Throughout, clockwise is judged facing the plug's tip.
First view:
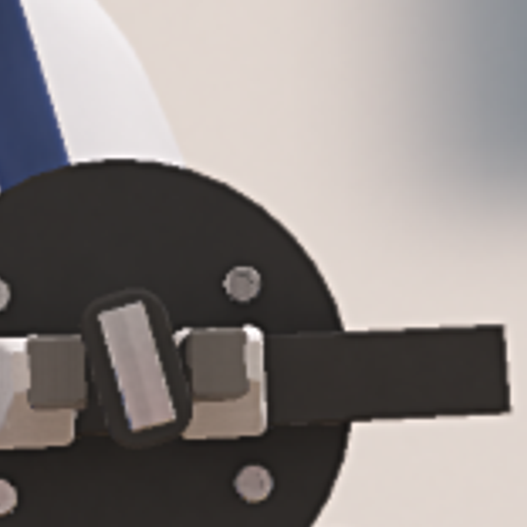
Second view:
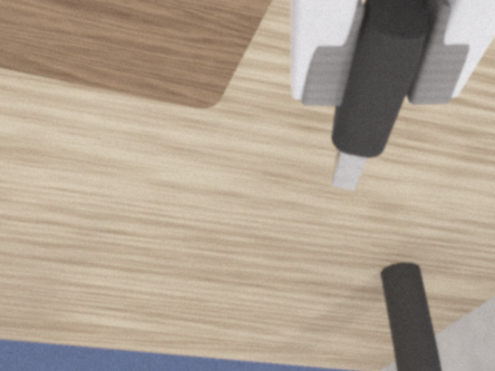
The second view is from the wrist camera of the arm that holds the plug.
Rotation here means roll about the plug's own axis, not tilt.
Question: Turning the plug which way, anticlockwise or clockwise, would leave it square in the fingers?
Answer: clockwise

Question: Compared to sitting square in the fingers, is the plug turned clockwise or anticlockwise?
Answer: anticlockwise
